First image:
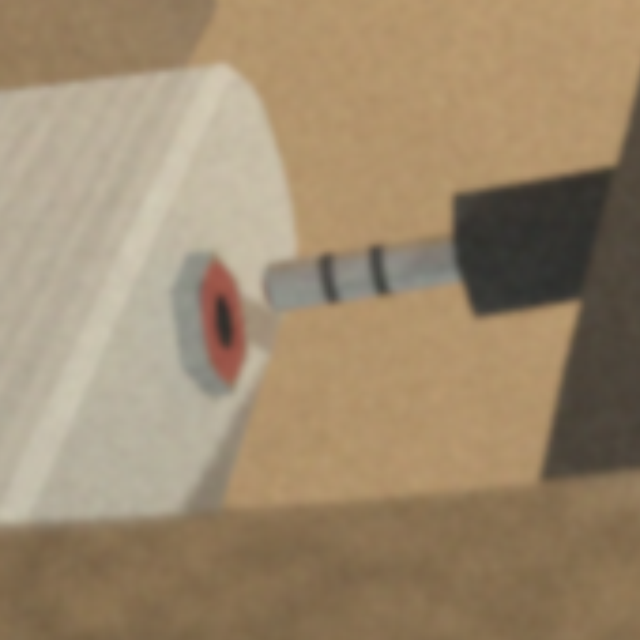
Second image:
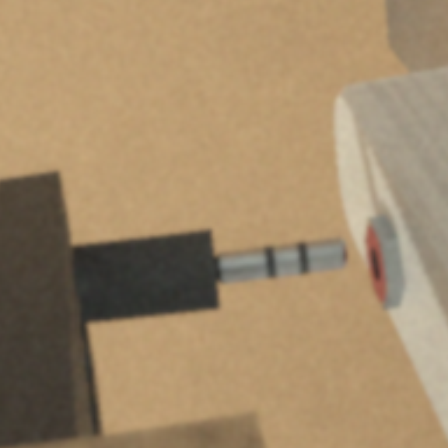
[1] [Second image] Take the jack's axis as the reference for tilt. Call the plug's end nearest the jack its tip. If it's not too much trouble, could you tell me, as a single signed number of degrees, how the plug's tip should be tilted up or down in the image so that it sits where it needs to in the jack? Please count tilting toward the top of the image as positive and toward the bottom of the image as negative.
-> +2.8°
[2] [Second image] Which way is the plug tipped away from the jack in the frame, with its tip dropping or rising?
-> dropping
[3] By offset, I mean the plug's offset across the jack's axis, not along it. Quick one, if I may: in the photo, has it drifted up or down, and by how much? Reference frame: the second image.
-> Up, 1.8 mm
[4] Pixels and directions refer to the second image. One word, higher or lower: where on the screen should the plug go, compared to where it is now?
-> lower
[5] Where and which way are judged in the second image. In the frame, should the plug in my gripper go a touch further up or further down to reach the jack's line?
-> down
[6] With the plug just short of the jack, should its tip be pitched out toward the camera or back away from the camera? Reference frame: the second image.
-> Back away from the camera
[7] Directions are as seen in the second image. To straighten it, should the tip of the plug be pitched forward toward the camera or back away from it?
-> The tip should be pitched back away from the camera.
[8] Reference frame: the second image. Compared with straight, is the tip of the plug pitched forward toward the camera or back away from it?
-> The tip is pitched forward toward the camera.
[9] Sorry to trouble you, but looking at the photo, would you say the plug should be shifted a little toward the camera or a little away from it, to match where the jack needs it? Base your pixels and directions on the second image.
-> toward
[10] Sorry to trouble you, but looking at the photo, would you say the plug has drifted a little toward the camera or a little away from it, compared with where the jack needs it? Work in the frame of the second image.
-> away
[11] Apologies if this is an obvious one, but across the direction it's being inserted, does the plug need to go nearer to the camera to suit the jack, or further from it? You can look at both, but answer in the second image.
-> nearer
